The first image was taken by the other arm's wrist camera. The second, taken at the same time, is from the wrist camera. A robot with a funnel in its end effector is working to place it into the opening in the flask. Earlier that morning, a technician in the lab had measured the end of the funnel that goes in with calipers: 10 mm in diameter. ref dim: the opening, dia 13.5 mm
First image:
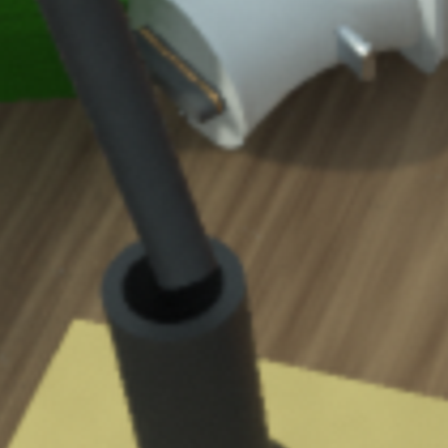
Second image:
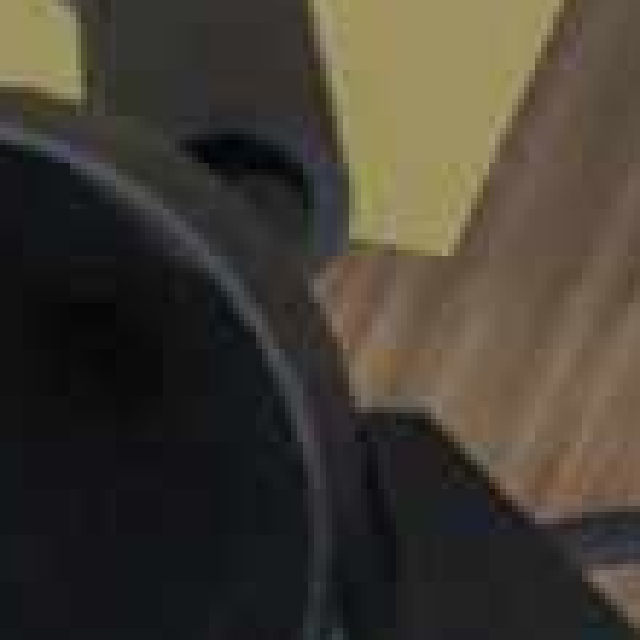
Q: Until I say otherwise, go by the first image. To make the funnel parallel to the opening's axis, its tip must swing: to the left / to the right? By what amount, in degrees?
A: 11° left

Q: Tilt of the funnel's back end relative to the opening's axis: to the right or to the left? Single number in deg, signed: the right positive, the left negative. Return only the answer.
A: -11

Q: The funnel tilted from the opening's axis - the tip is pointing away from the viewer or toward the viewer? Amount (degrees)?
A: 28° toward

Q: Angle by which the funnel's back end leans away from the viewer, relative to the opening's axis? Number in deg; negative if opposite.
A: 28

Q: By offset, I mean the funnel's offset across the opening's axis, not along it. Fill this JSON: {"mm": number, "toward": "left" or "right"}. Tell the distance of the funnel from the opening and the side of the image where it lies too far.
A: {"mm": 2.2, "toward": "right"}
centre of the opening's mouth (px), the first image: (173, 284)
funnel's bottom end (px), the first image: (188, 273)
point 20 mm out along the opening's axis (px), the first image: (151, 174)
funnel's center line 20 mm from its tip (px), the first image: (130, 129)
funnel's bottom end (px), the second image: (256, 227)
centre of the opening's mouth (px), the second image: (222, 211)
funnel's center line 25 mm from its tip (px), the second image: (183, 290)
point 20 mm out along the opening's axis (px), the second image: (248, 380)
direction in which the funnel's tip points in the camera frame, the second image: [0.31, -0.12, 0.94]
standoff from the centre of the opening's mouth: 0.0021 m
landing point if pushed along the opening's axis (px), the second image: (253, 211)
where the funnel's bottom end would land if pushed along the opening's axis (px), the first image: (190, 284)
